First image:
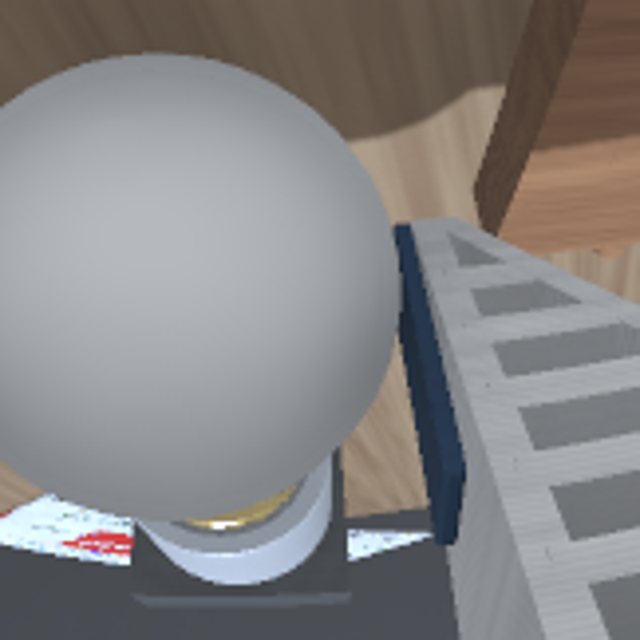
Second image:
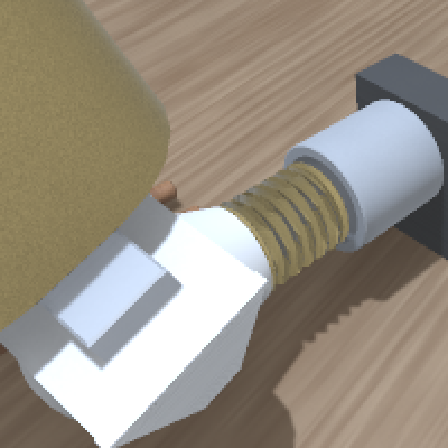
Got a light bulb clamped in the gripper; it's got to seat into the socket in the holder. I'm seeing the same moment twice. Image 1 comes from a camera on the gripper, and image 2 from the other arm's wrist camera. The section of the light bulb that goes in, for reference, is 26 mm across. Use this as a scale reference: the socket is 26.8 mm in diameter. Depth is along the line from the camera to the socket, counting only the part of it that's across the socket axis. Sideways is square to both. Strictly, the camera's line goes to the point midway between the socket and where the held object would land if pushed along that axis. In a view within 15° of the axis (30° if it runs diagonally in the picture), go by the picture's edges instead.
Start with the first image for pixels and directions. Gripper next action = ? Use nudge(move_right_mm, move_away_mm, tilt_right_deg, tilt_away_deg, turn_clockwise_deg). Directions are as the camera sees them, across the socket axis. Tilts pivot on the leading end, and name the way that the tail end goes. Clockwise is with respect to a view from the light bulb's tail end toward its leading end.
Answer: nudge(0.0, 0.0, 0, 0, 0)

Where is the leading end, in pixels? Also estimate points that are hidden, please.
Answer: [219, 450]

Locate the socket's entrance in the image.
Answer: [220, 453]

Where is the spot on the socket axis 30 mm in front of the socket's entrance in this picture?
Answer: [194, 384]

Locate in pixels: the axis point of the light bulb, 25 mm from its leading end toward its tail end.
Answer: [197, 394]

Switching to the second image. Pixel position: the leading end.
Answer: [318, 202]

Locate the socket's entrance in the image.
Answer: [323, 200]

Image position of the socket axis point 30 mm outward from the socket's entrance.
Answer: [229, 258]

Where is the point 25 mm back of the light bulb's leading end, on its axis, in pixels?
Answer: [241, 250]

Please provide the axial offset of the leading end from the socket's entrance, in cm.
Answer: 0.14

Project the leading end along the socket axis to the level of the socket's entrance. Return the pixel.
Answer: [322, 200]

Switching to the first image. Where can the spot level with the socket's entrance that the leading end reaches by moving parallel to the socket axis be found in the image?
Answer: [220, 453]
